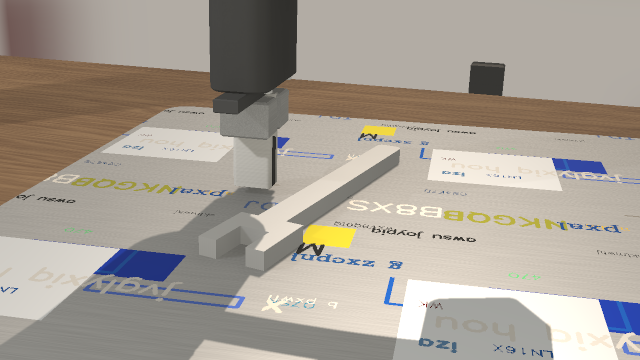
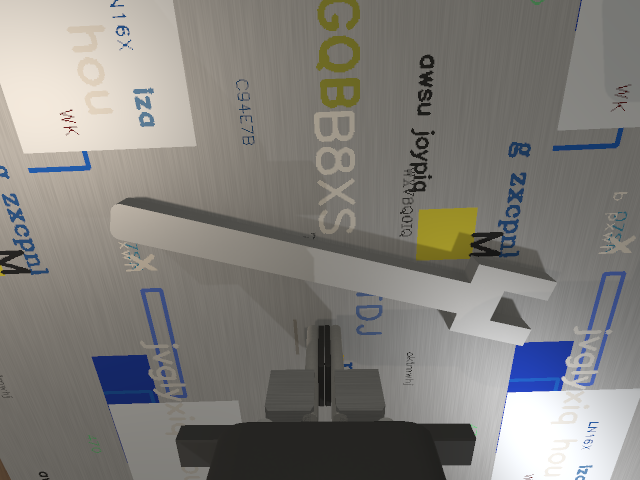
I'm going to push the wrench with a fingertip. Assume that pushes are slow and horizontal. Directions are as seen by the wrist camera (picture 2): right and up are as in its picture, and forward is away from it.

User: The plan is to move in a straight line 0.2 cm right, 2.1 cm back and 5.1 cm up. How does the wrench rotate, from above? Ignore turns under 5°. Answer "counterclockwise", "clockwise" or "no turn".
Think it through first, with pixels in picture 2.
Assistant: The push goes from (324, 343) to (329, 216).
In picture 2, it goes mostly up.
The center of mass is at (354, 269).
The push's line passes left of the center of mass.
Pushing up, left of the center of mass, turns it clockwise.
Answer: clockwise

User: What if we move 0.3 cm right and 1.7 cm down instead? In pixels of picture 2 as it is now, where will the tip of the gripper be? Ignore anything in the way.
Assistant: (332, 384)

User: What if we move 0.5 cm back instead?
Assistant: (324, 347)

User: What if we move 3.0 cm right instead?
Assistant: (396, 343)

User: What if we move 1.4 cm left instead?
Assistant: (291, 343)
